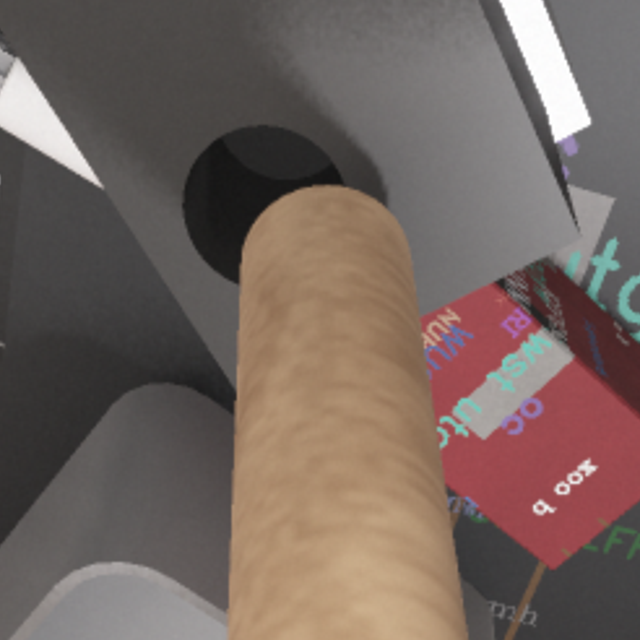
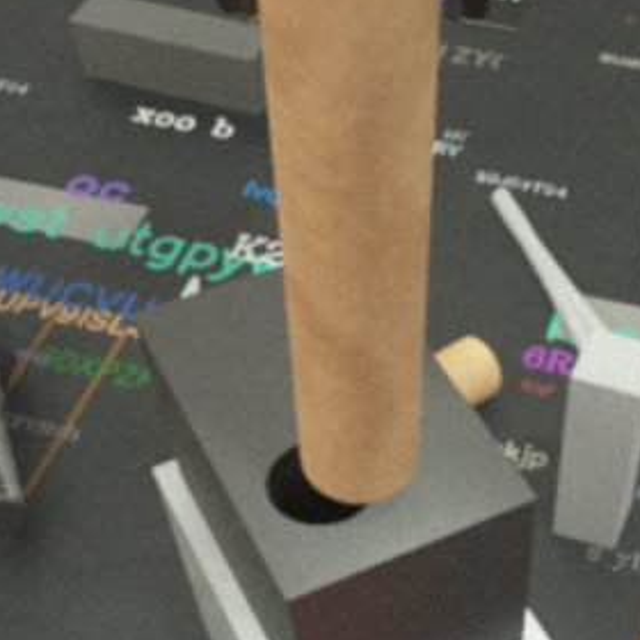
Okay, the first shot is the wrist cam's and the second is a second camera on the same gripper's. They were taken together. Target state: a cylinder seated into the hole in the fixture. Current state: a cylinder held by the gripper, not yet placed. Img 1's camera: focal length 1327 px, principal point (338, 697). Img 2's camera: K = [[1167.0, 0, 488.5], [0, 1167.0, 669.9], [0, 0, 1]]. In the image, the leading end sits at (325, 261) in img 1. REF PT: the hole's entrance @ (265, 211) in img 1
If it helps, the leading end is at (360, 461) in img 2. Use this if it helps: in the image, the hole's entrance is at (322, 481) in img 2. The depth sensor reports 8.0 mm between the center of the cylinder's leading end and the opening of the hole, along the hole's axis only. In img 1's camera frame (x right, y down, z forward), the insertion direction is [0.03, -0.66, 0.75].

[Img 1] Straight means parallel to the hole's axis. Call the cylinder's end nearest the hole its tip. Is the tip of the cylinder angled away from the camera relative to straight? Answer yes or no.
no
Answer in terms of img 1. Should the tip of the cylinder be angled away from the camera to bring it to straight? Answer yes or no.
yes
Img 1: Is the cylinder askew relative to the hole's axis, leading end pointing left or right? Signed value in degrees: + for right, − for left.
-4
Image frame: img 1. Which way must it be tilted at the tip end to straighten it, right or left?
right
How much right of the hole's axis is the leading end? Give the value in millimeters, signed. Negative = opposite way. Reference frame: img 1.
+7.4
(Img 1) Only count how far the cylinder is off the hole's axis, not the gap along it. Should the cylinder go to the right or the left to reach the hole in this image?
The left
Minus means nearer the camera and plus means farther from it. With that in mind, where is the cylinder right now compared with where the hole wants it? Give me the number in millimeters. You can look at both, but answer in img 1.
+1.3 mm
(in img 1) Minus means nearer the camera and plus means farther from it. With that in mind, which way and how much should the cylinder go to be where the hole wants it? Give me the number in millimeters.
-1.3 mm
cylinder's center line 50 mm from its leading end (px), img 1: (341, 546)
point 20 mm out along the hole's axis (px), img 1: (252, 286)
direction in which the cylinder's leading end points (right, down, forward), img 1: [-0.03, -0.71, 0.70]
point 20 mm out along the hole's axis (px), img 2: (309, 396)
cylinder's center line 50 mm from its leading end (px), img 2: (354, 213)
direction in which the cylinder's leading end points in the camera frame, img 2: [-0.08, 0.46, 0.89]
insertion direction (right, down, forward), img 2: [-0.02, 0.52, 0.85]
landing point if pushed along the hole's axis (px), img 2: (363, 493)
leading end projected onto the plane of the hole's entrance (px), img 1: (328, 232)
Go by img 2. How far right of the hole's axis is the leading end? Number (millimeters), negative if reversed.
+6.6
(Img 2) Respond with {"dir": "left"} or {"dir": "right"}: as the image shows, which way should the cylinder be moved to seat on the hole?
{"dir": "left"}
